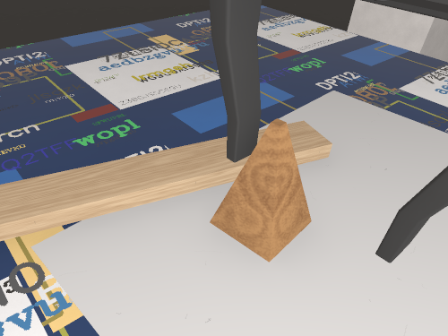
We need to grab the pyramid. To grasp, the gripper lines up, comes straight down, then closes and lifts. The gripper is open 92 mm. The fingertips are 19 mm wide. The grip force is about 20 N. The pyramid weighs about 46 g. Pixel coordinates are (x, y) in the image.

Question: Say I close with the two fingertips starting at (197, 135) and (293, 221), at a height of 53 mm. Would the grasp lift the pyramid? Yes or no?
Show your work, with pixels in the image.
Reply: Way in: clear.
Between the pads: nothing. They close 4 mm to the side of it.
Answer: No
